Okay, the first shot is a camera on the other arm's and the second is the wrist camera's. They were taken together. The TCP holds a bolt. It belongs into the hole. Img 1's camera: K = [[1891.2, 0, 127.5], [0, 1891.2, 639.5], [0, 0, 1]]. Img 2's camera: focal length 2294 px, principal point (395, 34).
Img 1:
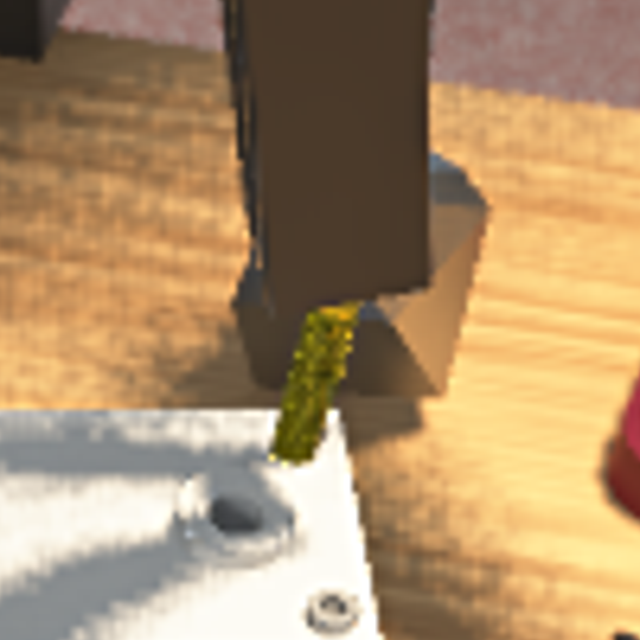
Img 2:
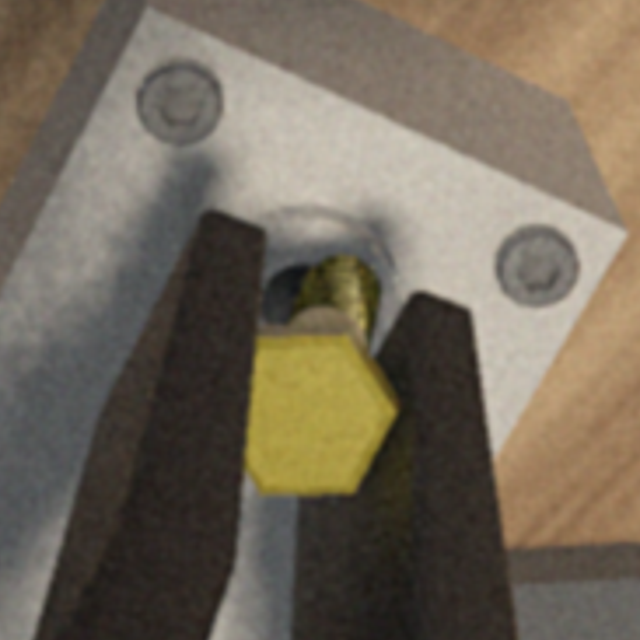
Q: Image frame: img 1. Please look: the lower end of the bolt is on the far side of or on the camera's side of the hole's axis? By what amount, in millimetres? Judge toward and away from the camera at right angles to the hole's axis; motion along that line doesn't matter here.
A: far side, 1.6 mm
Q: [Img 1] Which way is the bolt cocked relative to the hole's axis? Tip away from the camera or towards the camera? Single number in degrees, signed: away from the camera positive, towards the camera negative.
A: -14
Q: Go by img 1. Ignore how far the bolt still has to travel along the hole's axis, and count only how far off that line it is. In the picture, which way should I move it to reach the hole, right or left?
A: left
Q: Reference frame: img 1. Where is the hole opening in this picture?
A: (235, 508)
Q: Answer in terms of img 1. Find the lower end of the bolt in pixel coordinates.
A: (292, 453)
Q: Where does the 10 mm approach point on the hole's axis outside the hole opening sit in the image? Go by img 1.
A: (243, 449)
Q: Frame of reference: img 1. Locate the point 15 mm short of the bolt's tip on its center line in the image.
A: (322, 345)
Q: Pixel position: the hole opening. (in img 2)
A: (304, 310)
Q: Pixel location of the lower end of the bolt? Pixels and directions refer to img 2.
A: (342, 291)
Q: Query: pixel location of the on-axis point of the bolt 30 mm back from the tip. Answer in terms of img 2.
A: (312, 385)
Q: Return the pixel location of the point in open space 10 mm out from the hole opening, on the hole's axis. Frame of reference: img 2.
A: (310, 367)
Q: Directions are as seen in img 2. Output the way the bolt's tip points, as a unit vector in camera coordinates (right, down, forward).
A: [0.04, -0.08, 1.00]
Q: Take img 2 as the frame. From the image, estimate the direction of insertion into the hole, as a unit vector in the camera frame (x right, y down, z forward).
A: [-0.08, -0.31, 0.95]
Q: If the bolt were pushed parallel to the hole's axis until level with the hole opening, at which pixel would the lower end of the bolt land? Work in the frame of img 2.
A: (335, 244)
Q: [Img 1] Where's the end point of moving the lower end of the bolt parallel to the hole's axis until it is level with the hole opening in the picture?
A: (283, 505)
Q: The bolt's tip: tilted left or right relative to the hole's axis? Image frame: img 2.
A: right
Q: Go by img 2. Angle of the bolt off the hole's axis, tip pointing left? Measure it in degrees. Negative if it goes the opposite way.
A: -5
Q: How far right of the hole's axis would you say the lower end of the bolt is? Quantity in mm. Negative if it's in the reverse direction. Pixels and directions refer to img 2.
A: +3.0
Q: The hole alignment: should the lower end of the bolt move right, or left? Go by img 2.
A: left
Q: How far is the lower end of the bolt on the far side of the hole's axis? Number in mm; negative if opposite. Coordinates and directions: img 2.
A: -5.3
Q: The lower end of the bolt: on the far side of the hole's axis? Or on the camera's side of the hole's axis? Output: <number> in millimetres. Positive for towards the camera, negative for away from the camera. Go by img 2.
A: +5.3
